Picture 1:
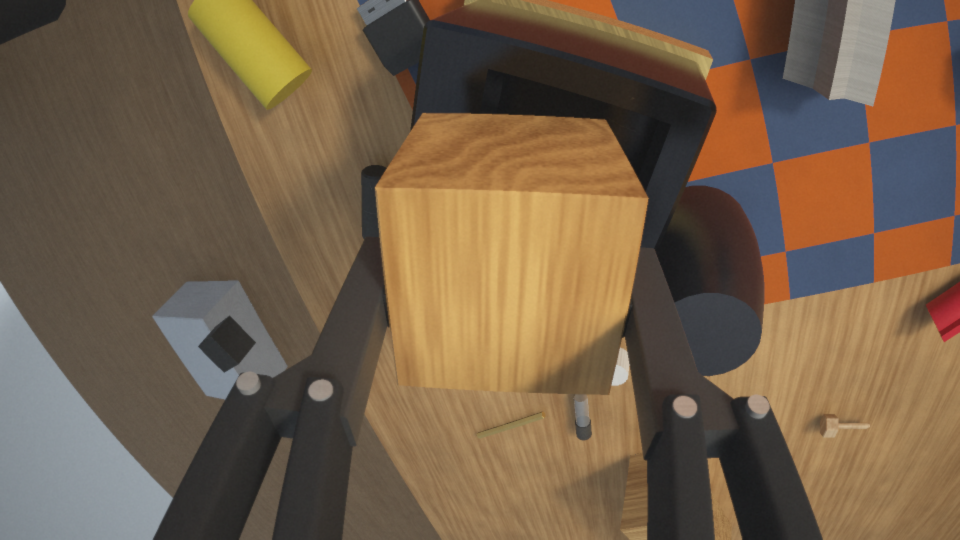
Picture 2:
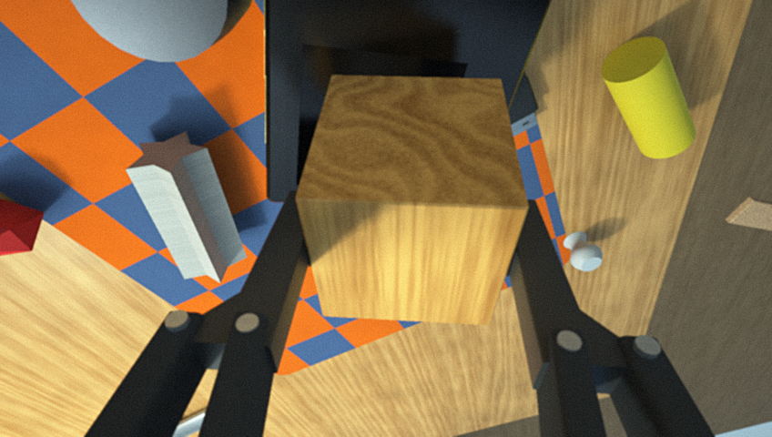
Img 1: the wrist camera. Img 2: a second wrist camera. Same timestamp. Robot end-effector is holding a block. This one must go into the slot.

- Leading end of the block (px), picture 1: (511, 197)
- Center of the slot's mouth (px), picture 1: (556, 175)
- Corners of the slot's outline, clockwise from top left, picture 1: (488, 68), (671, 124), (612, 270), (459, 221)
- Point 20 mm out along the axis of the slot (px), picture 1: (545, 204)
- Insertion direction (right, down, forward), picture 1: [0.28, -0.58, 0.77]
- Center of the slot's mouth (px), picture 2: (375, 128)
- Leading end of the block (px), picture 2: (412, 143)
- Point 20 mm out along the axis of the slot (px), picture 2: (383, 158)
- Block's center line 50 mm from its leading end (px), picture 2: (408, 253)
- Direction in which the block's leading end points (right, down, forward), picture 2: [0.07, -0.73, 0.68]
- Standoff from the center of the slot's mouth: 15.5 mm
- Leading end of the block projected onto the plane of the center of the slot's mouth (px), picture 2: (405, 122)
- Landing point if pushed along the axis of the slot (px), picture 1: (522, 176)
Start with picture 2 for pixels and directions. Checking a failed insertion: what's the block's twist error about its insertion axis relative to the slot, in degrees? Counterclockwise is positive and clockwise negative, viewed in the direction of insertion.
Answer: 11°
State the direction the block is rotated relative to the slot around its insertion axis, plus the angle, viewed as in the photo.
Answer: counterclockwise, 11°
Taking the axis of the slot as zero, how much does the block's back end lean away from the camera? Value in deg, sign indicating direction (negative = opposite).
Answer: 2
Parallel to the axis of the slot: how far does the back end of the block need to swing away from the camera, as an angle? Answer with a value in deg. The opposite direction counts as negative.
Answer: -2
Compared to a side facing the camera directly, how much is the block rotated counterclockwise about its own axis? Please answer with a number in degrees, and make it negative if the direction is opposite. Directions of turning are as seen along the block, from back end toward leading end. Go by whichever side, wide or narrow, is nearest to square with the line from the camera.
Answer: 0
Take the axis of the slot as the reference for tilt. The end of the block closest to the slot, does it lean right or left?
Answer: It leans right.
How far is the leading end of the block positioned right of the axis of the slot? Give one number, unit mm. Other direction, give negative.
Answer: 11.5
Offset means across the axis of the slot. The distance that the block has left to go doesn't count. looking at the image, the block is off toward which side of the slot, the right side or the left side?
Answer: the right side
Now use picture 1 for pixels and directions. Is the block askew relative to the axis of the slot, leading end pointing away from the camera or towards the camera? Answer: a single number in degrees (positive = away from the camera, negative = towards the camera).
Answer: 9
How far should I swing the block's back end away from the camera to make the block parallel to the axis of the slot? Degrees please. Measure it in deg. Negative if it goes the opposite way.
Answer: 9
